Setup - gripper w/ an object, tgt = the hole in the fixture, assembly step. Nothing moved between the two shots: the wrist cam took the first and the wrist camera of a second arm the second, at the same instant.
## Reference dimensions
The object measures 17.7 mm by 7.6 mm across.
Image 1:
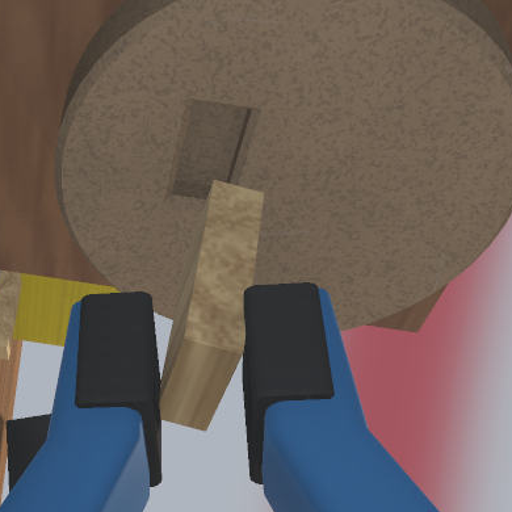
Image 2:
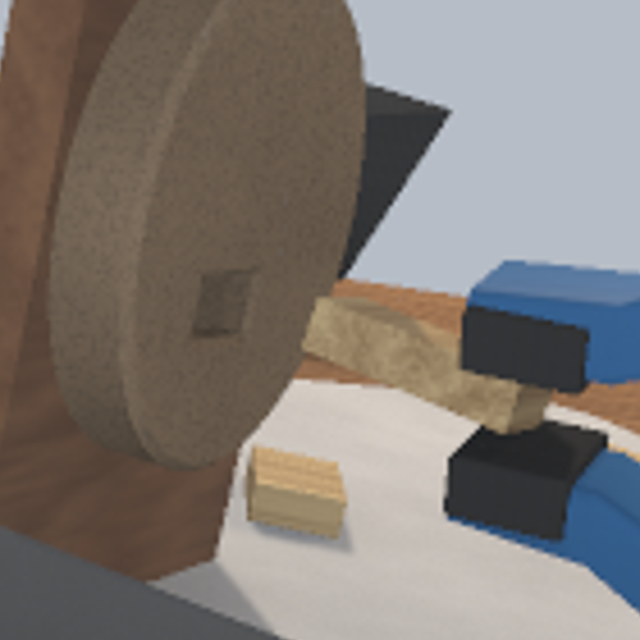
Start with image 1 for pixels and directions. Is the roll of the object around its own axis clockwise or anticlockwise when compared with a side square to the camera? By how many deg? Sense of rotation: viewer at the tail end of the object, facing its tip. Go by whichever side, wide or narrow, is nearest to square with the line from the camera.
9° clockwise

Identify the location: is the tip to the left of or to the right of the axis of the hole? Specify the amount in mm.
2 mm right

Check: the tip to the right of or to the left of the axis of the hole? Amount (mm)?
2 mm right

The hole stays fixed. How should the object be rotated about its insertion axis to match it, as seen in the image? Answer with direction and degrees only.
counterclockwise 3 degrees

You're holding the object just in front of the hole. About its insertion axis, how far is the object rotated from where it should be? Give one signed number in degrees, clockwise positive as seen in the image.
+3°

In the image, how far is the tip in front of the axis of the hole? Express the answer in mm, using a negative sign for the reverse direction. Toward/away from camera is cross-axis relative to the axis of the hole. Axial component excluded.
0

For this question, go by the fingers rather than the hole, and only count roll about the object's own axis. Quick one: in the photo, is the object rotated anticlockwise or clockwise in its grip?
It's rotated clockwise in its grip.

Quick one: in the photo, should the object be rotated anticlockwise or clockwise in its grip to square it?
It should be rotated anticlockwise in its grip.

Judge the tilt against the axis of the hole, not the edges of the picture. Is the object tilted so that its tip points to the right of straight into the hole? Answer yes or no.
yes

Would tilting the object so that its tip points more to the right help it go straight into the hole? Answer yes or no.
no

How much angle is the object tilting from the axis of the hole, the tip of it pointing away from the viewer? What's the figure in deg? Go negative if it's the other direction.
2

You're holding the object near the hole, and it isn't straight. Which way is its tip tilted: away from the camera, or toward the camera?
away

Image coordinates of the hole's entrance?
[209, 159]

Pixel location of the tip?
[222, 229]

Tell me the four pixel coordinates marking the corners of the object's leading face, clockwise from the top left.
[213, 179], [264, 192], [230, 275], [184, 263]

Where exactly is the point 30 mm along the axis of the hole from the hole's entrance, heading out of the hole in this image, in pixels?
[204, 292]

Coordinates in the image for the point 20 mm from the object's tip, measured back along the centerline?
[206, 324]

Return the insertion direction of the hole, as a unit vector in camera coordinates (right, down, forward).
[0.11, -0.78, 0.61]

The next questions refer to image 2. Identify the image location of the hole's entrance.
[227, 309]

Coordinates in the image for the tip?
[333, 322]

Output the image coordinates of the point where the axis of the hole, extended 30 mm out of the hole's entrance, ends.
[416, 364]

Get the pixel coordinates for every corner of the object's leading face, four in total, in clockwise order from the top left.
[318, 296], [363, 297], [347, 346], [300, 348]

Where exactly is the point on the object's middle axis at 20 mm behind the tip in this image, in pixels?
[458, 374]

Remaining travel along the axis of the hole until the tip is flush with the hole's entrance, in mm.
17 mm

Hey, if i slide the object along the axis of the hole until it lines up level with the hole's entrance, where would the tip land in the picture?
[230, 293]

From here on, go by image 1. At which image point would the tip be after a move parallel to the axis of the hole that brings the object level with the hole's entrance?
[224, 160]
